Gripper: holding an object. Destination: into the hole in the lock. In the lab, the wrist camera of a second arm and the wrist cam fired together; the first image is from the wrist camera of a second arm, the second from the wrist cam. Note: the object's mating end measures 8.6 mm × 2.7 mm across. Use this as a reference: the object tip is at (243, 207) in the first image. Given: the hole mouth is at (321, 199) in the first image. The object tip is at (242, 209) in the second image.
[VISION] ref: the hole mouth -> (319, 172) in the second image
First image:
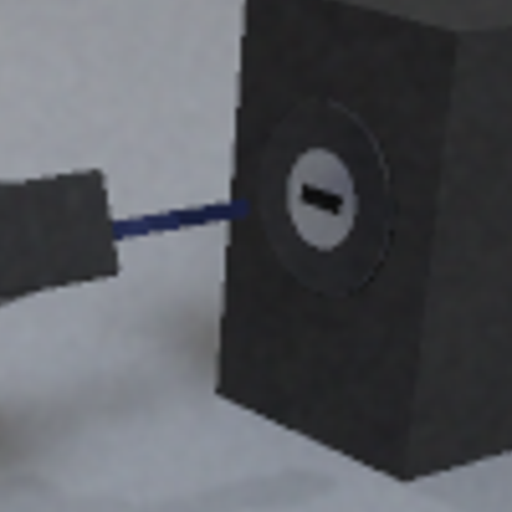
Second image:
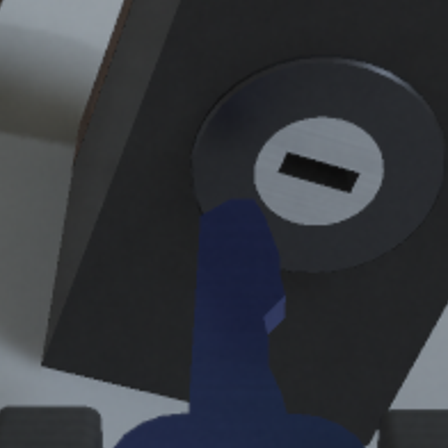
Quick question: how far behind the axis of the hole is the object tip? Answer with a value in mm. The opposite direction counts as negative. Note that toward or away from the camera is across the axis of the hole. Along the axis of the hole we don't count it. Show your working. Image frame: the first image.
The first image: tip at (243, 207), hole at (321, 199)
The second image: tip at (242, 209), hole at (319, 172)
Let g be the gap along the axis, d the offset away from the first image's camera, and s the offset downward in the first image
s ≈ -0.7 mm
In the first image it looks 11.9 mm out along the axis: 0.73 g + 0.68 d = 11.9
In the second image it looks -8.7 mm across the axis (right is positive): -0.99 d - 0.17 s = -8.7
Solving: g = 8.0 mm, d = 8.9 mm
=> 8.9

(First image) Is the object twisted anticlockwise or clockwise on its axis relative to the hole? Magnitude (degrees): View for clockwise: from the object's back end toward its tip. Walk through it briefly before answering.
Across its tip, its midline runs from (241, 198) to (244, 216)
Matched to the hole, that would run from (243, 199) to (242, 216)
So it's rolled about 20° anticlockwise
=> anticlockwise, 20 degrees

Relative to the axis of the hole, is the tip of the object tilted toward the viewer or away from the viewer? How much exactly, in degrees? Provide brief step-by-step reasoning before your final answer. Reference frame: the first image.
Tip at (243, 207)
20 mm back along its center line: (137, 226)
If it were straight, that would be at (140, 225)
The difference has a component of 3.7 px away from the viewer
At about 4.22 px/mm, that's 3.7 / 4.22 = 0.9 mm
Its back end leans asin(0.9 / 20) = 3° that way, so its tip points toward the viewer
=> toward, 3 degrees
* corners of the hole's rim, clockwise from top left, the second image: (287, 151), (360, 172), (350, 193), (277, 172)
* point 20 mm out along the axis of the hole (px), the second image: (339, 285)
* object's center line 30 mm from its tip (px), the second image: (240, 420)
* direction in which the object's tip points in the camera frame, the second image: [0.00, -0.46, 0.89]
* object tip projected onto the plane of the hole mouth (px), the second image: (239, 168)
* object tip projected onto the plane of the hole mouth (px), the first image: (281, 201)
